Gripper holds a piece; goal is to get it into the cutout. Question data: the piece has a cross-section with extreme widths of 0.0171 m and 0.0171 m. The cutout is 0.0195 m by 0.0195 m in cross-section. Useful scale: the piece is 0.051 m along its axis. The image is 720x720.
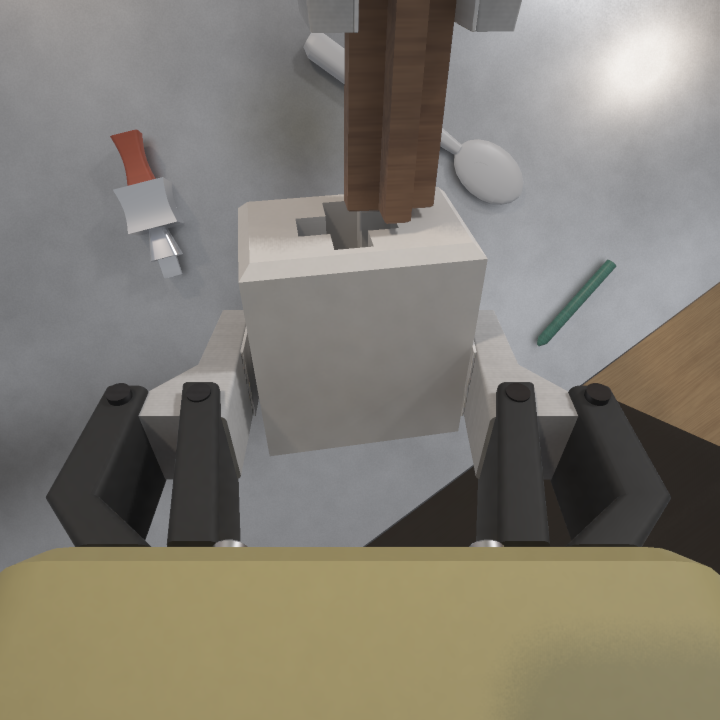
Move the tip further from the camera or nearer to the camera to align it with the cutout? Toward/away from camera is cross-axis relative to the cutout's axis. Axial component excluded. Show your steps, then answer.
Tip at (388, 205), cutout at (346, 223)
Gap along the axis ≈ 2.1 mm
Pushed straight in, it lands at (387, 215)
Its miss has a component of 8.2 px further from the camera
Scale that way ≈ 2.37 px/mm
Offset = 8.2 / 2.37 = 3.5 mm
=> nearer

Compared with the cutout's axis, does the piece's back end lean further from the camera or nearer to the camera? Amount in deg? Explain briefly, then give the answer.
If it were straight, the piece would be seen about 64° from end-on
It's seen about 66° from end-on
Its back end leans 66 - 64 = 2° further from the camera, so its tip points nearer to the camera
=> 2 degrees further

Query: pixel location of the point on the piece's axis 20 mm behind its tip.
(394, 97)

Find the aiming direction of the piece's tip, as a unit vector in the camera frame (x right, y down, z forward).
[-0.02, 0.77, 0.64]

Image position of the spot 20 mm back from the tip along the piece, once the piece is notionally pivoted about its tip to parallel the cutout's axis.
(391, 98)

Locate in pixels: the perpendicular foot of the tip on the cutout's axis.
(346, 213)
